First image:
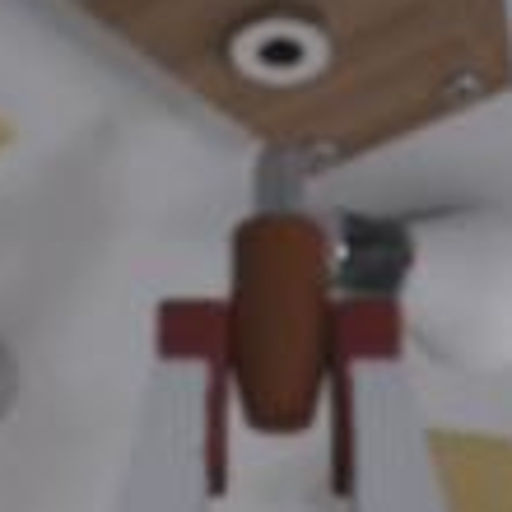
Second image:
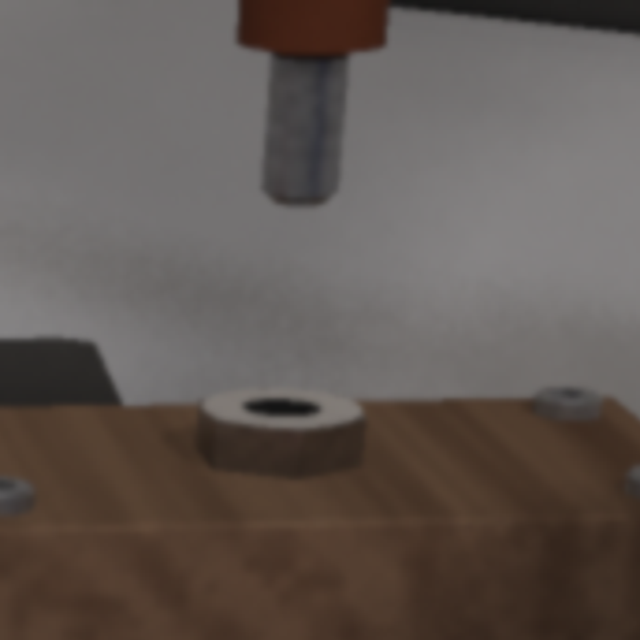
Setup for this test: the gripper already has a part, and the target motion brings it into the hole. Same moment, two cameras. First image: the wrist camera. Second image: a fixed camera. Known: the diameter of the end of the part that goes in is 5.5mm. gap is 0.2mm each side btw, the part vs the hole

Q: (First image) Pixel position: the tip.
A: [279, 153]

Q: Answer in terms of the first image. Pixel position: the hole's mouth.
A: [280, 52]

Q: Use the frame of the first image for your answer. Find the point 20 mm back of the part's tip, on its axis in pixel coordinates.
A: [279, 312]

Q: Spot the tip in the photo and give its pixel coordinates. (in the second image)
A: [299, 201]

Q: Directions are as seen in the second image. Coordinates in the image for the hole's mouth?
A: [281, 408]

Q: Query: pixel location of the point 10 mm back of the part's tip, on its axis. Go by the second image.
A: [309, 57]

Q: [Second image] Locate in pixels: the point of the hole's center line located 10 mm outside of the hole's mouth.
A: [292, 271]

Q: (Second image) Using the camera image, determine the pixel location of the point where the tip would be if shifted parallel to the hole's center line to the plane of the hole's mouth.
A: [282, 407]

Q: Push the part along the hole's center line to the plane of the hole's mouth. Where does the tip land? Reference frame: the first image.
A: [279, 52]

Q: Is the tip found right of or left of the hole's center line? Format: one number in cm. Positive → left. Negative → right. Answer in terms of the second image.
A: 0.0
